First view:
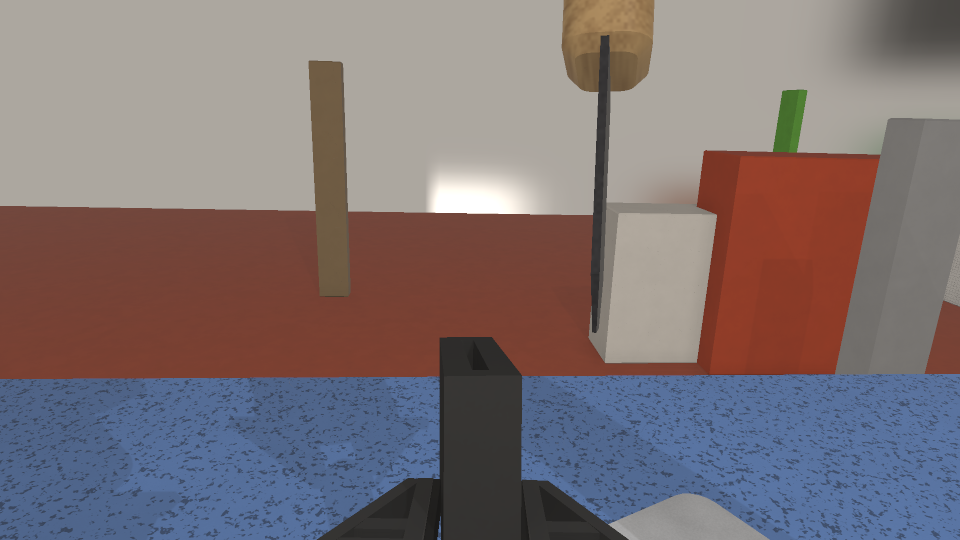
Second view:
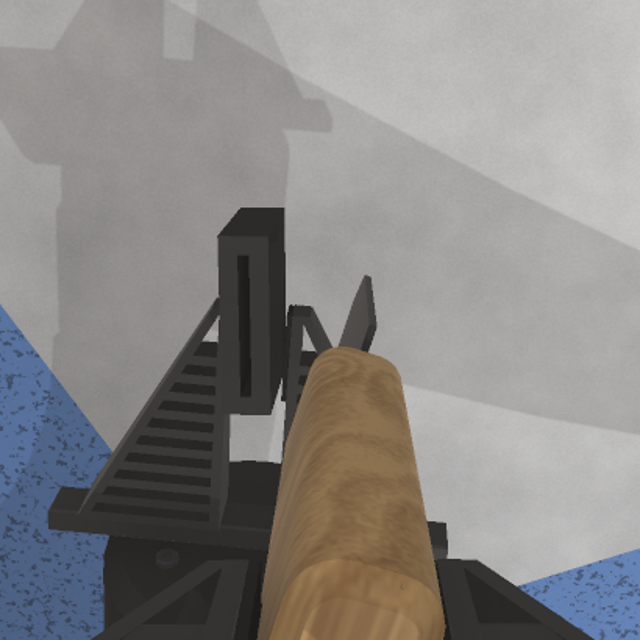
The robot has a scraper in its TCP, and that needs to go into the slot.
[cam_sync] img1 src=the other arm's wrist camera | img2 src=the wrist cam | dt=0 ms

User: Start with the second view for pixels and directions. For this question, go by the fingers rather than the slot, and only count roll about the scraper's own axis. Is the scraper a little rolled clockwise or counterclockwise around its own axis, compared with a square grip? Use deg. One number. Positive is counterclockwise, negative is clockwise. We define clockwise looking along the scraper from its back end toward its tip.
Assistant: -18

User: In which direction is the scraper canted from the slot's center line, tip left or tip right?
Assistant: Left

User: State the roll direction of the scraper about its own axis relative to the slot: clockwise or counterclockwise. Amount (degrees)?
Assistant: 18° clockwise

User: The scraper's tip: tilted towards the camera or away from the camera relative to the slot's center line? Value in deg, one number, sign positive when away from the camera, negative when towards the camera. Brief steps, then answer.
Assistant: If it were straight, the scraper would be seen about 19° from end-on
It's seen about 16° from end-on
Its back end leans 19 - 16 = 3° towards the camera, so its tip points away from the camera
Answer: +3
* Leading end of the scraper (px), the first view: (595, 330)
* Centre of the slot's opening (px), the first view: (472, 352)
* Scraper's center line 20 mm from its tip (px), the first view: (601, 199)
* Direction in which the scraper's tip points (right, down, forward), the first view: [-0.05, 1.00, -0.04]
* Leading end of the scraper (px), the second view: (343, 334)
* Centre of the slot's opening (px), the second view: (244, 327)
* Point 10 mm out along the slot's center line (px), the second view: (235, 345)
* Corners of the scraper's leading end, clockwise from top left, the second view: (353, 299), (356, 300), (333, 369), (330, 368)
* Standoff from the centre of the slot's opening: 3.2 mm
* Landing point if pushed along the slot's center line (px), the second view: (344, 328)
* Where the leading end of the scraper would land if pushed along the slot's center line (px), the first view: (595, 351)
